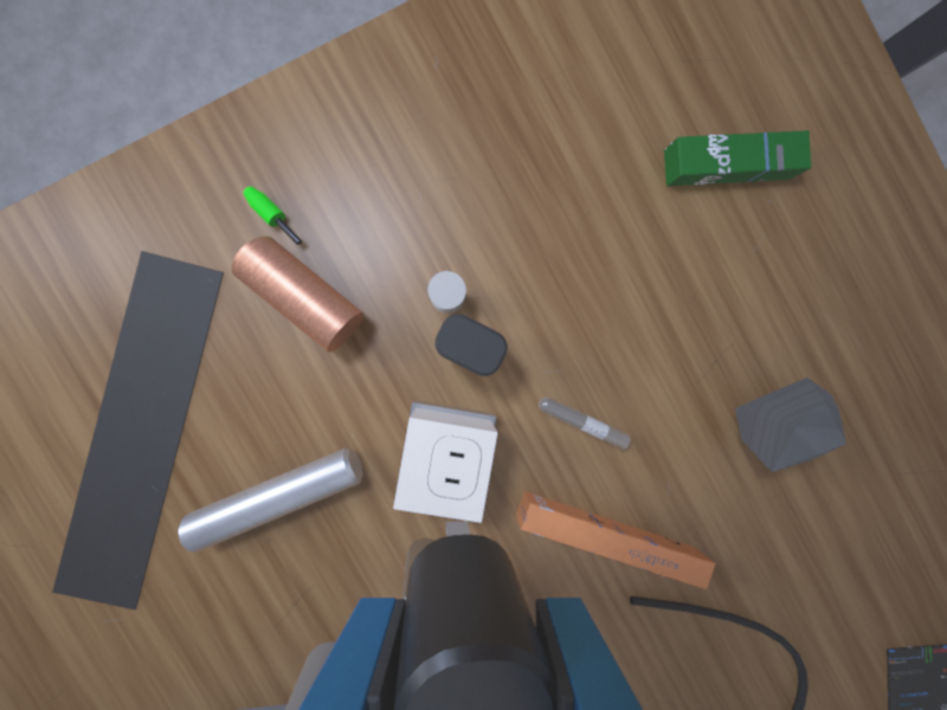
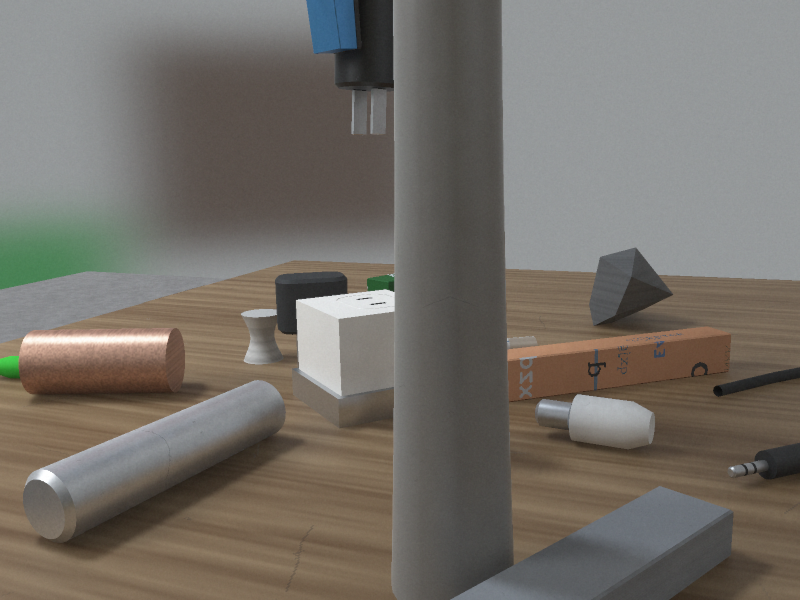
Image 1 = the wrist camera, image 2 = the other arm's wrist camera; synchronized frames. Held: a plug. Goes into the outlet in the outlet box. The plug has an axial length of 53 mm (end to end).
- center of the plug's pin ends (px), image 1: (456, 544)
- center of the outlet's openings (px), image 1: (454, 467)
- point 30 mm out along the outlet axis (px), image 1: (455, 492)
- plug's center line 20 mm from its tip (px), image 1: (461, 589)
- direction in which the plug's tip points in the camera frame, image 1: [-0.10, -0.02, 0.99]
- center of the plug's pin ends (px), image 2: (368, 134)
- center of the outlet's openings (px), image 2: (371, 301)
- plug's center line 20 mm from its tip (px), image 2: (369, 82)
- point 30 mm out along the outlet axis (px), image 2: (369, 228)
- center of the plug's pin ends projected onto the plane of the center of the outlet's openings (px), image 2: (373, 301)
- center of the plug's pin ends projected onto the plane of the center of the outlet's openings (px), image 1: (455, 469)

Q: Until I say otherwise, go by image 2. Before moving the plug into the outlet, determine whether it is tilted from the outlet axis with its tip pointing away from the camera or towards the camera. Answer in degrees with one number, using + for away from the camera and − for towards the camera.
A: -1

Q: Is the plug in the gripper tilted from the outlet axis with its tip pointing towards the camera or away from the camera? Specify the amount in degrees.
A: 1° towards

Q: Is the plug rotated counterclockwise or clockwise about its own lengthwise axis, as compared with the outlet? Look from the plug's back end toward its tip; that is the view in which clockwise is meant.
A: counterclockwise

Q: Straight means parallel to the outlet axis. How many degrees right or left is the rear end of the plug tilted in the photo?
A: 3° right.

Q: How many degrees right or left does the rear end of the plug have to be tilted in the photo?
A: 3° left.

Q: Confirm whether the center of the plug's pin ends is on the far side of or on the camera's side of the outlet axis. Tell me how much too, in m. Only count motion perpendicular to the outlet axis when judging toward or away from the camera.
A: 0.0006 m to the camera's side

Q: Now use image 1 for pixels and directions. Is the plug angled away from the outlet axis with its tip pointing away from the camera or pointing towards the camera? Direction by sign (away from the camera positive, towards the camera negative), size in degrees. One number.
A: -1
